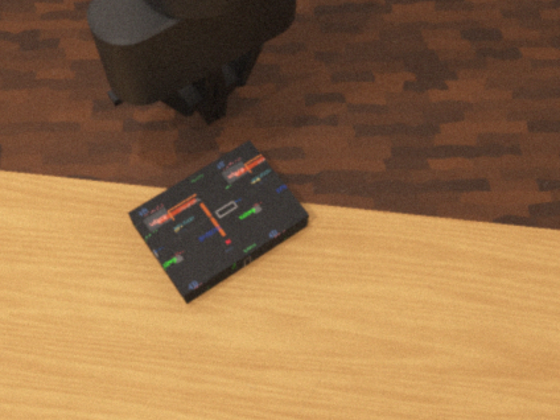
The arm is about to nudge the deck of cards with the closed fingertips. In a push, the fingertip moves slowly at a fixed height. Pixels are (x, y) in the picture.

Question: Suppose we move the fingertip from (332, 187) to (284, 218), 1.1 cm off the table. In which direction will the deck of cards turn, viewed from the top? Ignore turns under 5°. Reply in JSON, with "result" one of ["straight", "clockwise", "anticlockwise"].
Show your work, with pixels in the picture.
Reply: In the picture, it goes mostly left.
The center of mass is at (219, 219).
The push's line passes below the center of mass.
Pushing left, below the center of mass, turns it clockwise.
Answer: {"result": "clockwise"}
